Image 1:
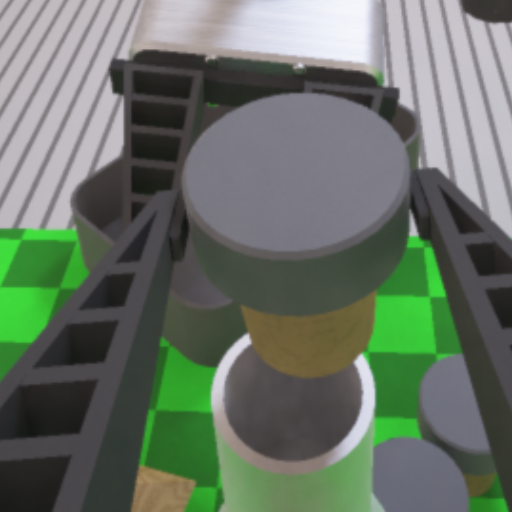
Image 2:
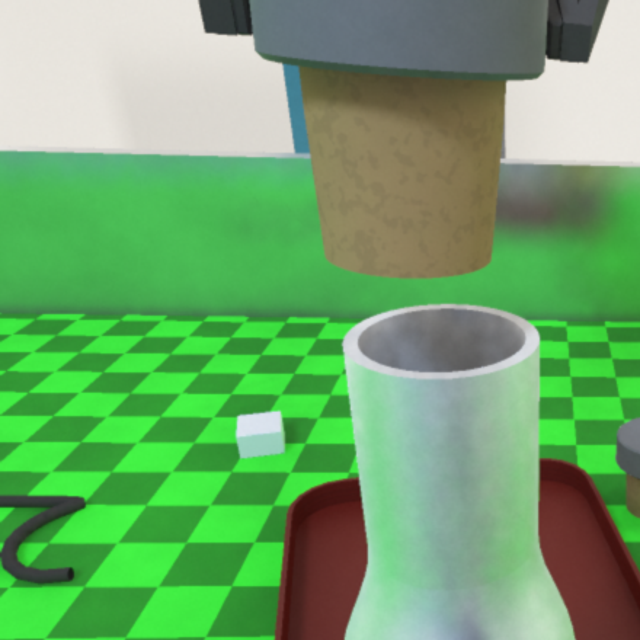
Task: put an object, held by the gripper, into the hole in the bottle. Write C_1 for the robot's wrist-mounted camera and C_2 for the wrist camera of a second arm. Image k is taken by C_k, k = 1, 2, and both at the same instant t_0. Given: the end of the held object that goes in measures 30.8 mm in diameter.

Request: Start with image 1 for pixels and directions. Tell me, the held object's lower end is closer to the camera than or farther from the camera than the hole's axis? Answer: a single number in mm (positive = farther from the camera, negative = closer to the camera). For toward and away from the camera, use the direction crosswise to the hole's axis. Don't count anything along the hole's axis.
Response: 5
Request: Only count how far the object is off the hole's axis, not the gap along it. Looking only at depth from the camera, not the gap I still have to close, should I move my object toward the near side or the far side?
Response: Toward the near side.
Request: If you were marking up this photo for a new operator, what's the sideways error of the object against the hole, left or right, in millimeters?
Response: Right, 5 mm
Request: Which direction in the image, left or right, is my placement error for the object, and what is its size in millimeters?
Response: Right, 5 mm
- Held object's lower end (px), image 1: (310, 317)
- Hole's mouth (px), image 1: (293, 390)
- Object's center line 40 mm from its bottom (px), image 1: (297, 185)
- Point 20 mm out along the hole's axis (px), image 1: (290, 331)
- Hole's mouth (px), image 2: (442, 337)
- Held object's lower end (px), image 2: (409, 254)
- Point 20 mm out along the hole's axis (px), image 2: (436, 231)
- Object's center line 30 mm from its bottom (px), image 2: (405, 61)
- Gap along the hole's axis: 17 mm
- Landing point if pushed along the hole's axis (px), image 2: (416, 349)
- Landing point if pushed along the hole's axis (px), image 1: (312, 367)
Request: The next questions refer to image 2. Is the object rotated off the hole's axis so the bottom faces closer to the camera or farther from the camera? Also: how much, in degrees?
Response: Closer, 1°
